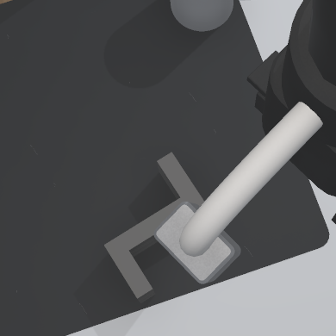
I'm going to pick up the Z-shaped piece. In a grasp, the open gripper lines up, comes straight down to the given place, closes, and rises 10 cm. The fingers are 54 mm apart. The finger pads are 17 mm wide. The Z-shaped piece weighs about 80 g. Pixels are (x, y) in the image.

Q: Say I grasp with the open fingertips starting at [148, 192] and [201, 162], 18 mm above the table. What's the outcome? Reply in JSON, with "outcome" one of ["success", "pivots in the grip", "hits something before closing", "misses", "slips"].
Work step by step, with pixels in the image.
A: Way in: clear.
The fingers overlap it by 17 mm from their tips.
Width at the pads: 15 mm
Once gripped, the pads press on it head-on.
Weight: about 80 g
Center of mass: [156, 228], 48 mm horizontally from the middle of where it's gripped
The pads can hold that.
Answer: {"outcome": "success"}
